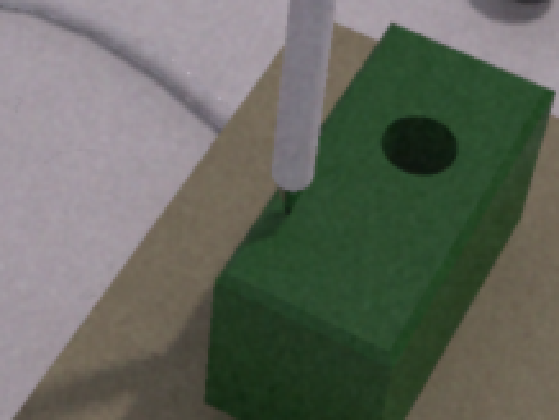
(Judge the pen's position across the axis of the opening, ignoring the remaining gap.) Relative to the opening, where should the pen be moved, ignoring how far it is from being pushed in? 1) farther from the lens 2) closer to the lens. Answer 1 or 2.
1
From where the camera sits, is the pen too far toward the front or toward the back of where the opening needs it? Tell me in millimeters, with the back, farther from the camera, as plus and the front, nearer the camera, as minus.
-23 mm
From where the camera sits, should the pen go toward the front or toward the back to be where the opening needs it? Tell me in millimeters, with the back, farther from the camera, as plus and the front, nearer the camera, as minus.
+23 mm
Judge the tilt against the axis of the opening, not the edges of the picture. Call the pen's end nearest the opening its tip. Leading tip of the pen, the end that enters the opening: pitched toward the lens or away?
Away
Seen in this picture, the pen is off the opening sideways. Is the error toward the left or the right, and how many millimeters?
Toward the left, 24 mm
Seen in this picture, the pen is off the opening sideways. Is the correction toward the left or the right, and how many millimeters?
Toward the right, 24 mm
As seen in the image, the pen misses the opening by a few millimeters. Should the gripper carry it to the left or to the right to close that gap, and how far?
To the right, 24 mm
